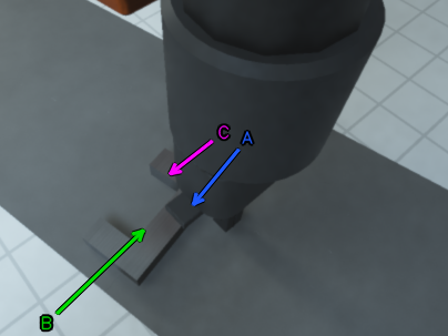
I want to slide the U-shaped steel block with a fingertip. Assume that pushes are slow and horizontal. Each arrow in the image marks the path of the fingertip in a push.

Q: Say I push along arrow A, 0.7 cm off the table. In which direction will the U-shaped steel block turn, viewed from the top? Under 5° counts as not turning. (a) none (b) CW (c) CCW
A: b
